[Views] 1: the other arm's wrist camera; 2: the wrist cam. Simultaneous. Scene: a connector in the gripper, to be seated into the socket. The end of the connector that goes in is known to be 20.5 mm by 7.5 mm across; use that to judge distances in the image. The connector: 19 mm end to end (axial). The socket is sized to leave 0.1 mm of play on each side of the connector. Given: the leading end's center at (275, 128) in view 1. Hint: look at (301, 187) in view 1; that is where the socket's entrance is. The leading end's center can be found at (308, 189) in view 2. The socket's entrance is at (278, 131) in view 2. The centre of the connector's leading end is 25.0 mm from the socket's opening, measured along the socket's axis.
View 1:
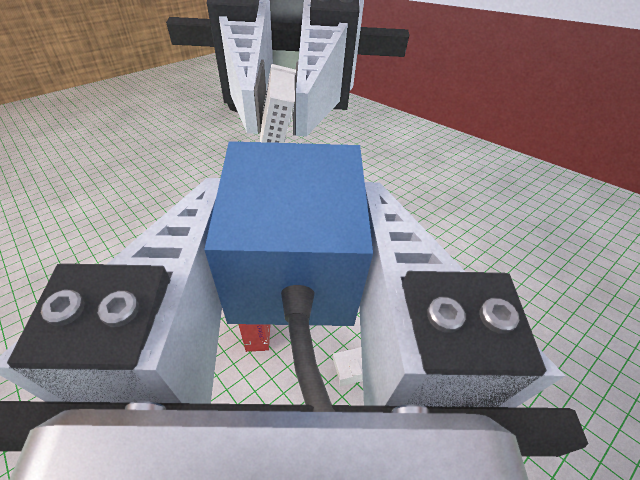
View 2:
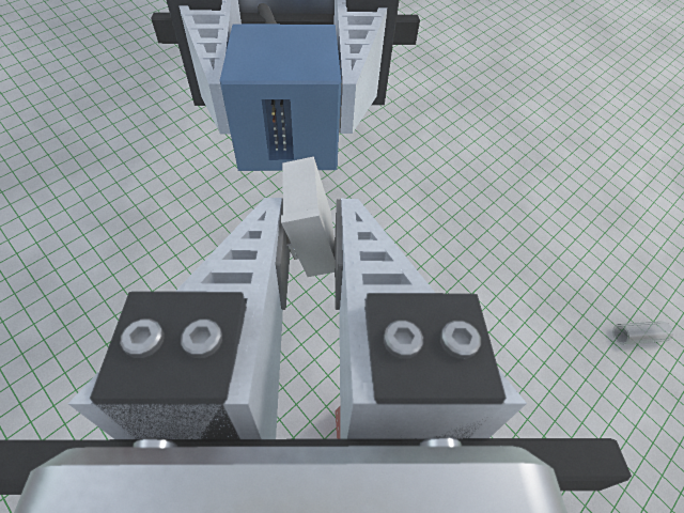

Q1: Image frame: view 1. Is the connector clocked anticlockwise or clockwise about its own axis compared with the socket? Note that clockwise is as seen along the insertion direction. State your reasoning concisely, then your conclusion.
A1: Across its leading end, its midline runs from (263, 126) to (287, 131)
Matched to the socket, that would run from (263, 128) to (287, 128)
So it's rolled about 13° anticlockwise
Answer: Anticlockwise

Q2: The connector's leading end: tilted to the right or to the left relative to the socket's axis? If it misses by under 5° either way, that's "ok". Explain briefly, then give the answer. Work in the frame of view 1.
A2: Leading end at (275, 128)
10 mm back along its center line: (276, 111)
If it were straight, that would be at (277, 110)
The difference has a component of 1.1 px to the left
At about 3.06 px/mm, that's 1.1 / 3.06 = 0.4 mm
Its back end leans asin(0.4 / 10) = 2° that way, so its leading end points to the right
Answer: ok

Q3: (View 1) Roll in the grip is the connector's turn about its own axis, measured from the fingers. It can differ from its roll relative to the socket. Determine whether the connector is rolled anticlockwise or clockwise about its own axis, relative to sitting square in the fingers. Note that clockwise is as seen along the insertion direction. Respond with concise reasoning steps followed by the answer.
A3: Across its leading end, its midline runs from (263, 126) to (287, 131)
Square in the fingers, that would run from (263, 128) to (287, 128)
So it's rolled about 13° anticlockwise
Answer: Anticlockwise

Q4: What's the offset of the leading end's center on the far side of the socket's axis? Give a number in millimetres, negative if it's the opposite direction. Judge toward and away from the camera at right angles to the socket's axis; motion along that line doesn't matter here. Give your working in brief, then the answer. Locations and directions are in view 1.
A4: View 1: leading end at (275, 128), socket at (301, 187)
View 2: leading end at (308, 189), socket at (278, 131)
Let g be the gap along the axis, d the offset away from view 1's camera, and s the offset to the right in view 1
s ≈ -8.5 mm
In view 1 it looks 18.0 mm out along the axis: 0.69 g - 0.72 d - 0.04 s = 18.0
In view 2 it looks 13.1 mm out along the axis: 0.59 g + 0.79 d + 0.15 s = 13.1
Solving: g = 25.1 mm, d = -0.5 mm
Answer: -0.5

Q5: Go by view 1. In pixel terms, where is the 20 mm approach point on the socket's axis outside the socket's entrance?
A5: (302, 142)

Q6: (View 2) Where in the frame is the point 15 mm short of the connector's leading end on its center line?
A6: (311, 235)

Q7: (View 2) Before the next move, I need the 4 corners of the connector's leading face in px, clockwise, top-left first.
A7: (282, 162), (313, 155), (331, 211), (304, 217)

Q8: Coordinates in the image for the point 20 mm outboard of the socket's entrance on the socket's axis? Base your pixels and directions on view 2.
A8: (276, 178)

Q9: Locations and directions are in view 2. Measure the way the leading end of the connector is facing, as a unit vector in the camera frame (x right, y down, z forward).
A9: [-0.08, -0.81, 0.58]

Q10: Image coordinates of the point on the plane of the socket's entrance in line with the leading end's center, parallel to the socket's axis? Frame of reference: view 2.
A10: (307, 128)

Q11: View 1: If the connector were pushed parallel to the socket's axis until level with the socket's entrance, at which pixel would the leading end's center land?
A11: (270, 184)

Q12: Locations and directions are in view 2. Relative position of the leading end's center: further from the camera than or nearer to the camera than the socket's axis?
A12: Nearer
